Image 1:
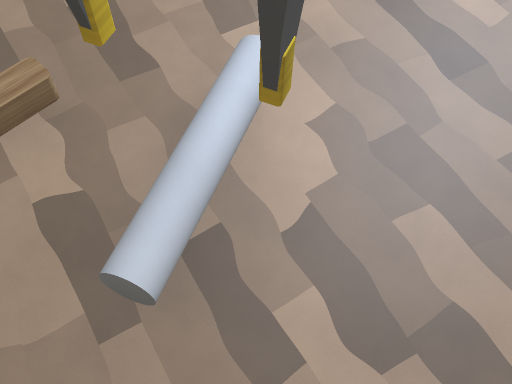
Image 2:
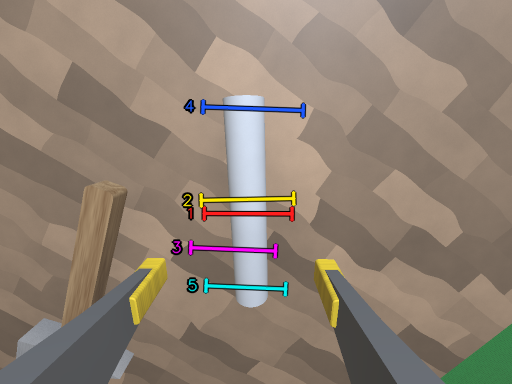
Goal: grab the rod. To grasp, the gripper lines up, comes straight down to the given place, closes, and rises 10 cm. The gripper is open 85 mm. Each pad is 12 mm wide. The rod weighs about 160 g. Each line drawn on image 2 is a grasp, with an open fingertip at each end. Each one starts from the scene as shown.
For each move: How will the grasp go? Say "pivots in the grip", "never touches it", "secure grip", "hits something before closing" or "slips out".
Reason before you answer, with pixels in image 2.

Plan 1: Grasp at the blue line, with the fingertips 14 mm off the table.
Open fingertips: (203, 106) and (303, 110)
Way in: clear.
The fingers overlap it by 21 mm from their tips.
Width at the pads: 33 mm
Once gripped, the pads press on it head-on.
Weight: about 160 g
Center of mass: (248, 209), 89 mm horizontally from the middle of where it's gripped
The pads can hold that.
Answer: secure grip

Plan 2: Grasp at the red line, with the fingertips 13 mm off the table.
Open fingertips: (204, 213) and (292, 213)
Way in: clear.
The fingers overlap it by 21 mm from their tips.
Width at the pads: 33 mm
Once gripped, the pads press on it head-on.
Weight: about 160 g
Center of mass: (248, 209), 6 mm horizontally from the middle of where it's gripped
The pads can hold that.
Answer: secure grip
